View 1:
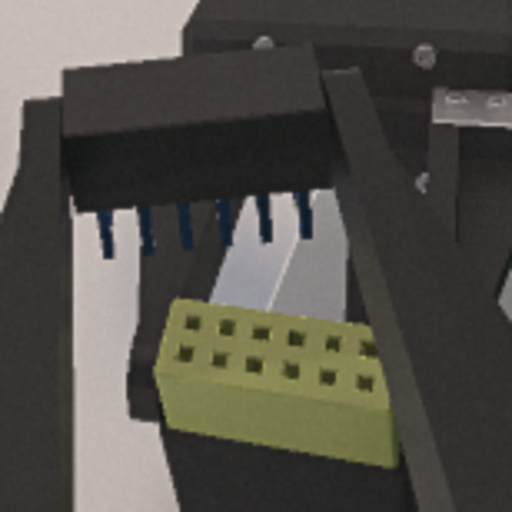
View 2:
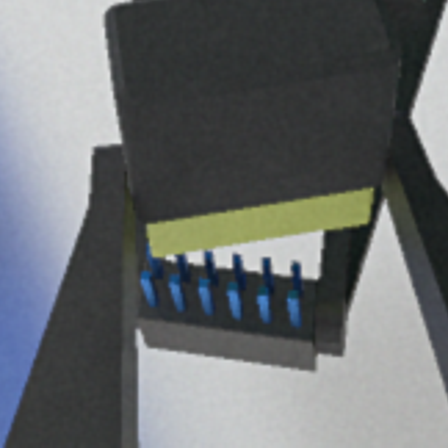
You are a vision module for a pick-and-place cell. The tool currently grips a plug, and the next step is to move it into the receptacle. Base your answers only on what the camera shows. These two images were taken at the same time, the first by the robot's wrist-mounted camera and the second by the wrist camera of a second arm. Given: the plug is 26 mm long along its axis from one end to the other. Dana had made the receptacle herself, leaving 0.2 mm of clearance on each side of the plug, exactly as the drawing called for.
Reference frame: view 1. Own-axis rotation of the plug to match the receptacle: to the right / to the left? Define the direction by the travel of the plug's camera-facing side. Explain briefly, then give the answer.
Across its leading end, its midline runs from x=102, y=237 to x=308, y=217
Matched to the receptacle, that would run from x=106, y=210 to x=308, y=245
So it's rolled about 18° to the right
Final answer: Left
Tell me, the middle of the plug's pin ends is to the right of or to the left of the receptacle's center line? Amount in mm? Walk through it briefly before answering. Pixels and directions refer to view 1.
Leading end at x=205, y=227, receptacle at x=276, y=351
Gap along the axis ≈ 28.5 mm
Pushed straight in, it lands at x=233, y=363
Its miss has a component of 43.9 px to the left
Scale that way ≈ 7.12 px/mm
Offset = 43.9 / 7.12 = 6.2 mm
Final answer: 6.2 mm left
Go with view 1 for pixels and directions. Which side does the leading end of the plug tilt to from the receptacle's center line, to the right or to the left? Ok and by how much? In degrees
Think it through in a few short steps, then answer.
Leading end at x=205, y=227
20 mm back along its center line: x=193, y=119
If it were straight, that would be at x=182, y=118
The difference has a component of 10.6 px to the right
At about 8.13 px/mm, that's 10.6 / 8.13 = 1.3 mm
Its rear end leans asin(1.3 / 20) = 4° that way, so its leading end points to the left
Final answer: 4 degrees left
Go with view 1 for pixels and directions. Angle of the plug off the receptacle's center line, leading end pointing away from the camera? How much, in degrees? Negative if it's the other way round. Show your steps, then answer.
If it were straight, the plug would be seen about 40° from end-on
It's seen about 39° from end-on
Its rear end leans 40 - 39 = 1° nearer to the camera, so its leading end points further from the camera
Final answer: +1
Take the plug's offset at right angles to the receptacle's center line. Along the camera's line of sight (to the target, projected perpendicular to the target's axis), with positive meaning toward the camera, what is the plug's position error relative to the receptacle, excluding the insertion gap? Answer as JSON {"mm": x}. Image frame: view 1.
{"mm": 0.7}
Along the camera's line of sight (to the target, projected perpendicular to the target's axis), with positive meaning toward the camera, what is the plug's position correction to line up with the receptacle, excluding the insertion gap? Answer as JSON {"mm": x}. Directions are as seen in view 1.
{"mm": -0.7}
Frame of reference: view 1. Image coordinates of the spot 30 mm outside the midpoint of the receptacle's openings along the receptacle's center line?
x=249, y=207
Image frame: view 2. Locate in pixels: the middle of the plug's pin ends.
x=220, y=270
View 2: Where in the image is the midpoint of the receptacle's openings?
x=253, y=201
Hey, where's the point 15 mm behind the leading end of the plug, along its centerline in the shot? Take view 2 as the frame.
x=228, y=306
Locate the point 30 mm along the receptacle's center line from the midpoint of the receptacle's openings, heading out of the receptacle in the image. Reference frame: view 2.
x=255, y=285
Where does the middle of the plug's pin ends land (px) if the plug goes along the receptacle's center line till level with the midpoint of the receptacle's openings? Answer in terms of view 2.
x=214, y=190
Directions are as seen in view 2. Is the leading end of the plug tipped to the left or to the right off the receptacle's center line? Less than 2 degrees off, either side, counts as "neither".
Left
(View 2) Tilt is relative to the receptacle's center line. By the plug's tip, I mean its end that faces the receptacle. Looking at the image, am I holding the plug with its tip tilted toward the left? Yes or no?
Yes
